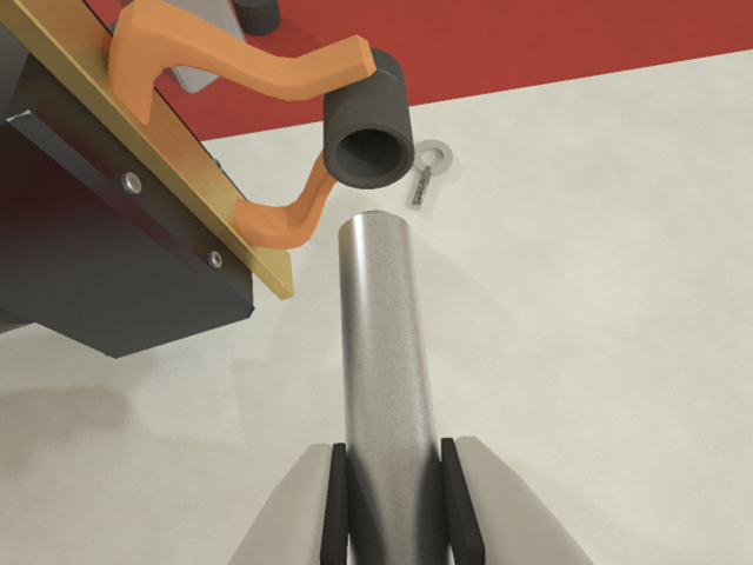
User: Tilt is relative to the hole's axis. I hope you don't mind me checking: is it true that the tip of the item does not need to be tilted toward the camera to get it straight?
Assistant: Yes
